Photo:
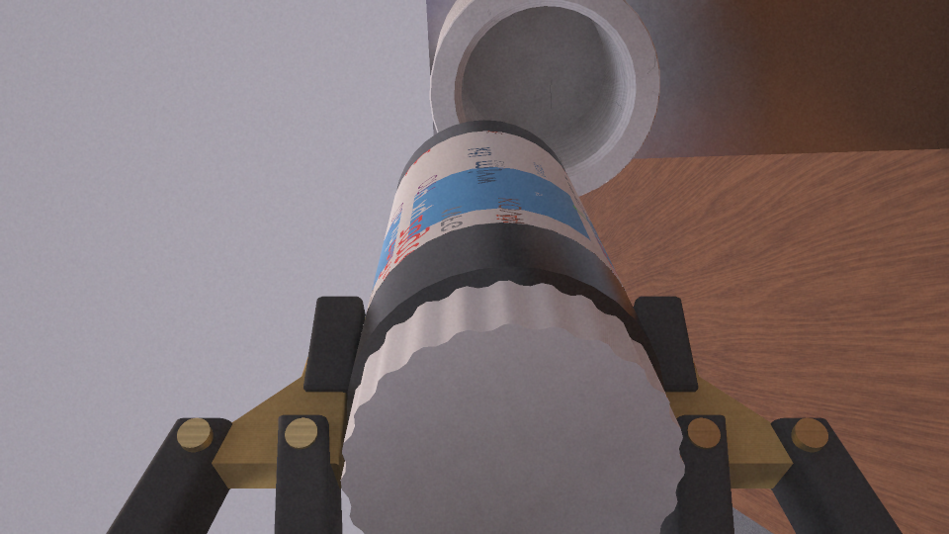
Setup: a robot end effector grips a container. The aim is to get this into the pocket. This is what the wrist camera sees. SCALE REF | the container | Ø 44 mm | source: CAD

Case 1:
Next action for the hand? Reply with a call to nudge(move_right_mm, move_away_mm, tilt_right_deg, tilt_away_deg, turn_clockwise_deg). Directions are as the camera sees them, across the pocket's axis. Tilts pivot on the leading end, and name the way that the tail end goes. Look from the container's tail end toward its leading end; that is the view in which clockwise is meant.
nudge(21.5, -17.0, -1, 2, 0)
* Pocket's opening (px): (545,94)
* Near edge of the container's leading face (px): (466,128)
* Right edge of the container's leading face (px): (562,189)
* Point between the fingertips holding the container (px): (498,315)
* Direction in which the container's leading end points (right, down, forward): [-0.03, -0.38, 0.92]
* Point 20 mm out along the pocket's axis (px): (552,112)
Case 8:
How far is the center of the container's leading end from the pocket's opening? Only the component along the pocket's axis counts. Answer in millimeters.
Unclear from nearly end-on: roughly 19 to 41 mm. A look from the side would settle it.
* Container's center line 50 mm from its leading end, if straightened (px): (488,297)
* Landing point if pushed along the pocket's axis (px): (481,168)
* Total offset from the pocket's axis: 27.4 mm
